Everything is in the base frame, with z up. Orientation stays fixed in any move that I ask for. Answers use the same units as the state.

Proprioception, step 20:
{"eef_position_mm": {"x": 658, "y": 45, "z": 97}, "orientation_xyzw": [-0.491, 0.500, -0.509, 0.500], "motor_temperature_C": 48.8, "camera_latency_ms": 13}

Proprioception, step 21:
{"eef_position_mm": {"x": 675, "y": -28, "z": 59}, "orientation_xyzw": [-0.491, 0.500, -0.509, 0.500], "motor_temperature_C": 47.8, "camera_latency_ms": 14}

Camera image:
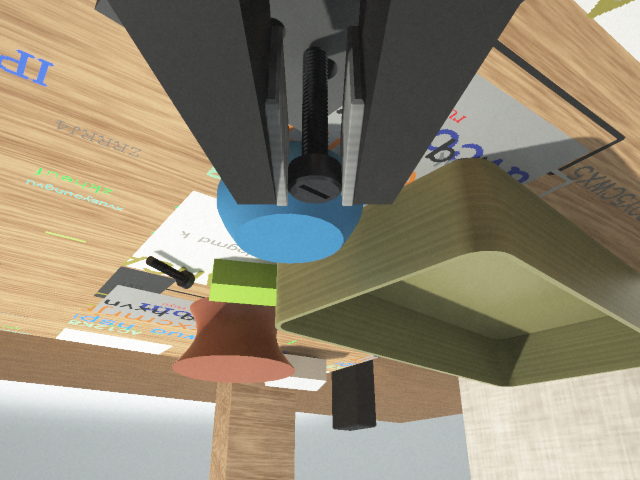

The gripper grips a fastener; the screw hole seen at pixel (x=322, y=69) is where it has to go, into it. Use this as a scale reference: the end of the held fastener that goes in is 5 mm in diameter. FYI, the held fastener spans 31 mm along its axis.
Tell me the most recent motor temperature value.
47.8 C
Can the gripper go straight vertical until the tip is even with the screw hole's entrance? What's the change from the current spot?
{"x": 0, "y": 0, "z": -1}
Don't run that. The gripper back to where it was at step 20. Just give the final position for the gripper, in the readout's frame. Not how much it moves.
{"x": 658, "y": 45, "z": 97}
